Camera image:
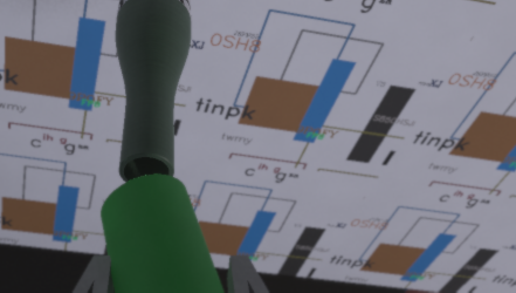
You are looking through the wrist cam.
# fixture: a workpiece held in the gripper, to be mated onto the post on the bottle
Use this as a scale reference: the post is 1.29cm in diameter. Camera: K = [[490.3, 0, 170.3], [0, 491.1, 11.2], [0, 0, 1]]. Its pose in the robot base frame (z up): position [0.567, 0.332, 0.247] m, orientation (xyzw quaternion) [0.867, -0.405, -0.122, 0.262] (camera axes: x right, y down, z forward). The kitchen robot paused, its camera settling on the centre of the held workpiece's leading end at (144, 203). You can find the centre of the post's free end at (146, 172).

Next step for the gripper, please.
Tilt the workpiece's back end 16 degrees left, pivoting on its leading end. Shift the workpiece 2 mm away from the camera. Then slide it straight on.
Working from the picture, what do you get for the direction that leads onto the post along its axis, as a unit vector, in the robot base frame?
[0.00, 0.00, -1.00]
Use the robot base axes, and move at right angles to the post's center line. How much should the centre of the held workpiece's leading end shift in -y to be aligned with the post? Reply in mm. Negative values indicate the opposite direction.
1
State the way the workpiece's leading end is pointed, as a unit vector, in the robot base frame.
[-0.18, 0.21, -0.96]
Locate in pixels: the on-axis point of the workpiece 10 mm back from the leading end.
(156, 247)
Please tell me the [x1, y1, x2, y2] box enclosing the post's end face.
[118, 153, 174, 189]
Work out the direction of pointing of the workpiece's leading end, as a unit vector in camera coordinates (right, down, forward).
[-0.27, -0.53, 0.80]
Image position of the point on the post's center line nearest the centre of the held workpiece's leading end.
(144, 210)
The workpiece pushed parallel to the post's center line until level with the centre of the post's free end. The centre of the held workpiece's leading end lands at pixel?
(146, 165)
